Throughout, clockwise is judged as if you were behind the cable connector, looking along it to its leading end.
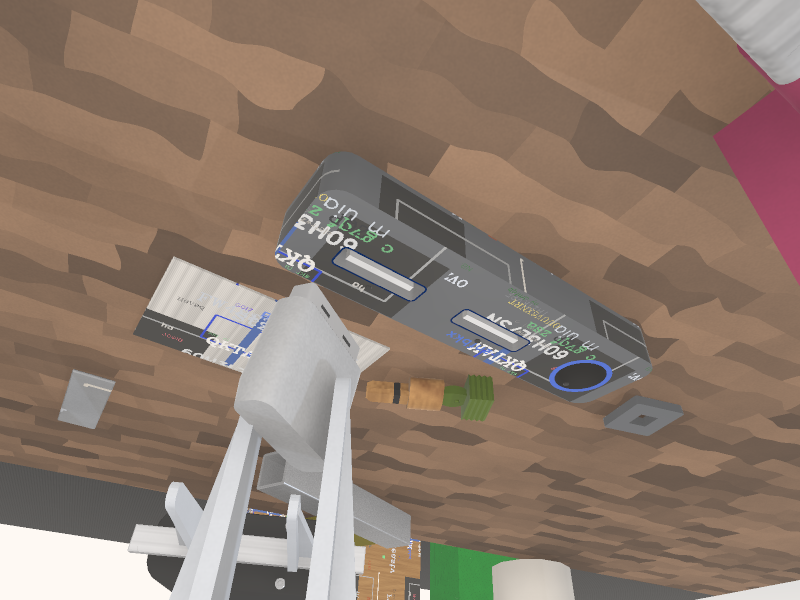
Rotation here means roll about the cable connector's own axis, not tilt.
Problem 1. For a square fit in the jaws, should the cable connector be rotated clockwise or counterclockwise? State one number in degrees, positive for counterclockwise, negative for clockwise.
-26
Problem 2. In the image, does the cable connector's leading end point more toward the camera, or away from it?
away
